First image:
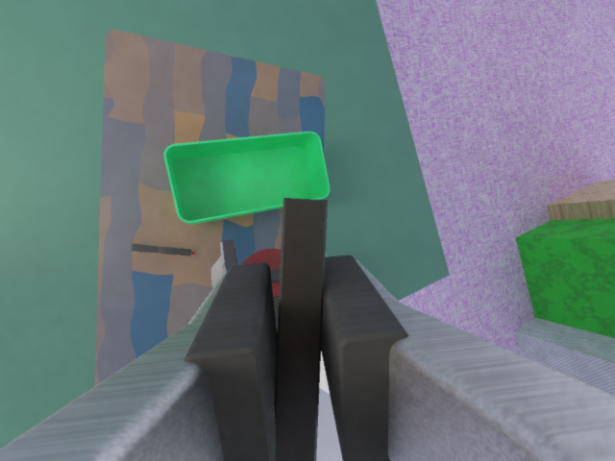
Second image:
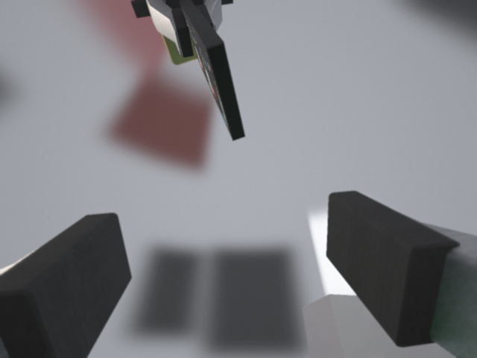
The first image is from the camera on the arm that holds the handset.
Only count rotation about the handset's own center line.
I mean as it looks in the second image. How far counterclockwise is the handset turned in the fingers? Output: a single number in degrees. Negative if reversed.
7.4
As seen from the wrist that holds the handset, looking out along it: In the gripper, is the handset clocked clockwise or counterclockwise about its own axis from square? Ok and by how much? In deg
7.4° clockwise
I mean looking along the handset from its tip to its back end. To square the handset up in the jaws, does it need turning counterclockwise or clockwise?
clockwise
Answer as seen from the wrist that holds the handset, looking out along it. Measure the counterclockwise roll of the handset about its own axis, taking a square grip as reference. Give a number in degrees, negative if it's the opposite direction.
-7.4
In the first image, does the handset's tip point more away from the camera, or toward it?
away
